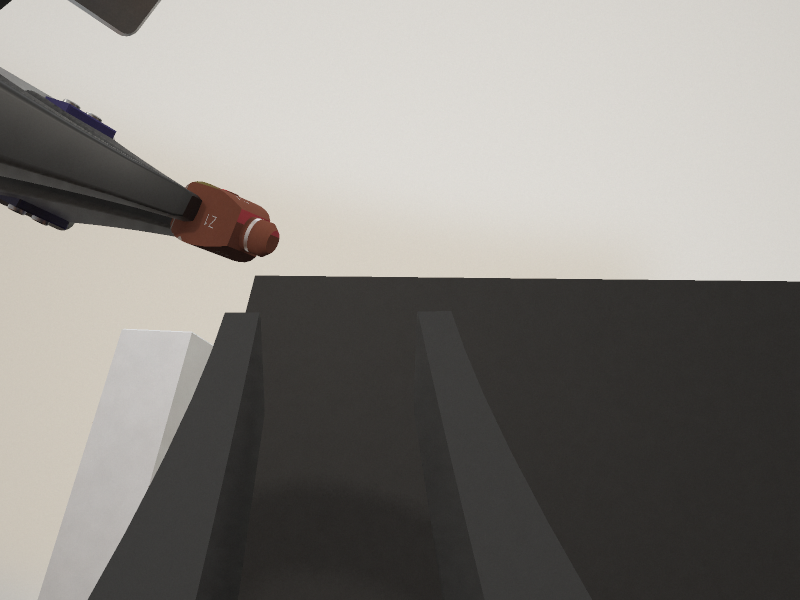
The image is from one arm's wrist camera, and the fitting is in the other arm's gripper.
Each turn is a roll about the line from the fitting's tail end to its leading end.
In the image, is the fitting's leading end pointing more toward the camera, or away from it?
Toward
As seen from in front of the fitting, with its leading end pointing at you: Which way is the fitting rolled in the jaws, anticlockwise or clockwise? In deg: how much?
6° anticlockwise
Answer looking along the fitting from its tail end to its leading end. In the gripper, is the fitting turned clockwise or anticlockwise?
Clockwise
